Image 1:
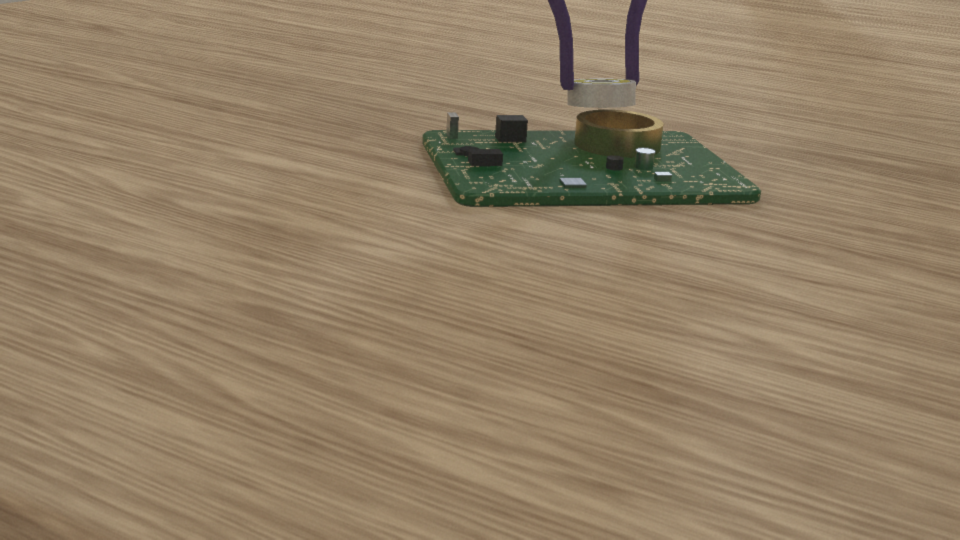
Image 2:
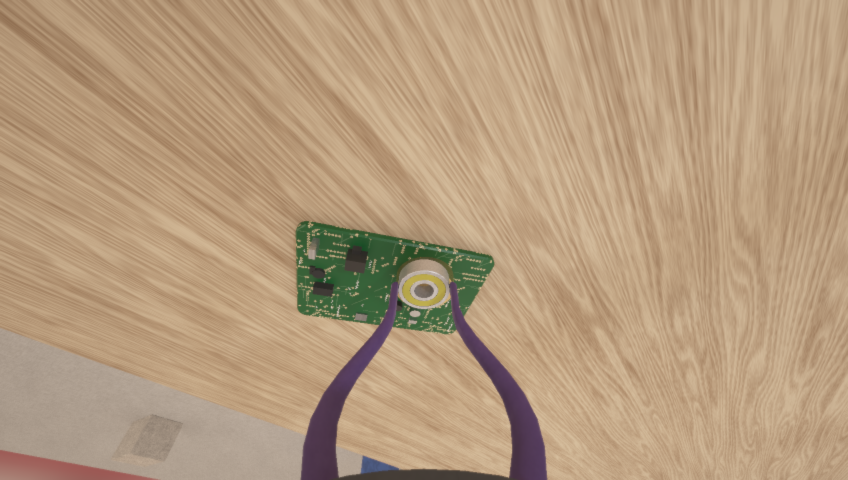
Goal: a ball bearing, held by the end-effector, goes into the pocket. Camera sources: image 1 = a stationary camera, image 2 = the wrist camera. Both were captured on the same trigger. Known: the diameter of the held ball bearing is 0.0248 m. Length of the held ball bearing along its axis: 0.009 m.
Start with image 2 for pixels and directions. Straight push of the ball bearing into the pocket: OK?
No. Swing the ball bearing's rear end 9° farther from the camera, pivoting on its leading end. Shift the ball bearing 0.6 mm right and 12.5 mm farther from the camera. Then guide it straight in.

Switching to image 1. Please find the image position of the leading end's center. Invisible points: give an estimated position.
(601, 104)

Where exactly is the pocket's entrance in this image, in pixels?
(619, 120)

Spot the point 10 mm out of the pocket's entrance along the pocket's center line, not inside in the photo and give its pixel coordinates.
(622, 92)

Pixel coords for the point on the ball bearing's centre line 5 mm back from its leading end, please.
(601, 90)

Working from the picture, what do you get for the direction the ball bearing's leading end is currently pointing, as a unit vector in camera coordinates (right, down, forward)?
[0.01, 0.97, 0.23]

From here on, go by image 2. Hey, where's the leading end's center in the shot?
(423, 279)

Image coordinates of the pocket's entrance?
(425, 290)

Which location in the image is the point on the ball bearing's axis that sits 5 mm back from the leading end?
(423, 285)

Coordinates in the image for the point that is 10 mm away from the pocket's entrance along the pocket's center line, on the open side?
(425, 306)

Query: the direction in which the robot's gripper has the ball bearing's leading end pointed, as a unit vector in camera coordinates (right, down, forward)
[0.00, -0.56, 0.83]

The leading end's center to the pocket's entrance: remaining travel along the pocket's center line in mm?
2.8 mm

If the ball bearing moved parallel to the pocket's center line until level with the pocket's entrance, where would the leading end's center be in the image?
(423, 274)

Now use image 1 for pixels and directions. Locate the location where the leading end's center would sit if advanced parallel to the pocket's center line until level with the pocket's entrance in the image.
(600, 111)

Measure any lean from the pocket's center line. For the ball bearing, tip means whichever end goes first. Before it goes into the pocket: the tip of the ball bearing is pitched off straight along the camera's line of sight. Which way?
Toward the lens

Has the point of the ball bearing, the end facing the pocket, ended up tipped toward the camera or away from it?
Toward the camera

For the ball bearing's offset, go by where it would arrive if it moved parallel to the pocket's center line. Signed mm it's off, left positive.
7.2 mm

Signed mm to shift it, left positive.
-7.2 mm
